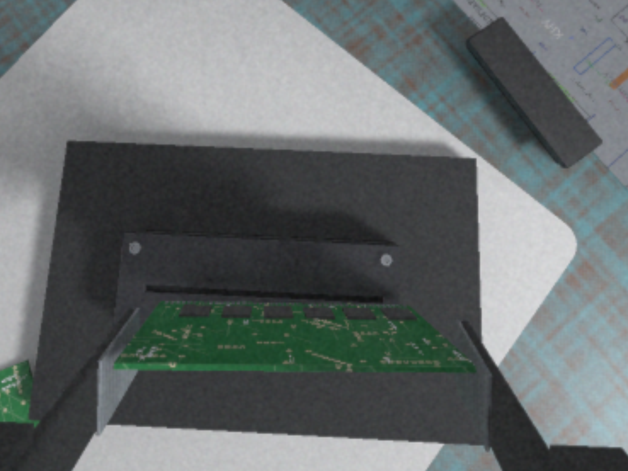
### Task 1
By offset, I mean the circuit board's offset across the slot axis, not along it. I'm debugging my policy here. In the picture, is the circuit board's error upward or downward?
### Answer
Downward

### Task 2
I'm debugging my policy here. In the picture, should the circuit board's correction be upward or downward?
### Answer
Upward

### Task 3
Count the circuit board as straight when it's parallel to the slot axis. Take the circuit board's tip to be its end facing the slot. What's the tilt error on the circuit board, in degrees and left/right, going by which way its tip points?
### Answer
4.8° left

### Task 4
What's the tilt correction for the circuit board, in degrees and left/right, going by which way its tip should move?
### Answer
4.8° right

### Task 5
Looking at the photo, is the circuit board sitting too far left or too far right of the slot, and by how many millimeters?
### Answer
Too far right, 9.3 mm

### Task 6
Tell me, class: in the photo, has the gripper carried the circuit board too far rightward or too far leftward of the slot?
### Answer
It has carried it too far rightward.

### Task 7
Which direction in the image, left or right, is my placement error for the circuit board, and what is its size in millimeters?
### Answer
Right, 9.3 mm

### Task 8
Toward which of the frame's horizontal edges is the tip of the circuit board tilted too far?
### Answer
Toward the top edge

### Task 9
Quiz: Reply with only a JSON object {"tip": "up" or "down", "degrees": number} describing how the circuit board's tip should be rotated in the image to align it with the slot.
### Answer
{"tip": "down", "degrees": 3.4}

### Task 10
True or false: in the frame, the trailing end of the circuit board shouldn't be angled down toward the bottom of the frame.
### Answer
True
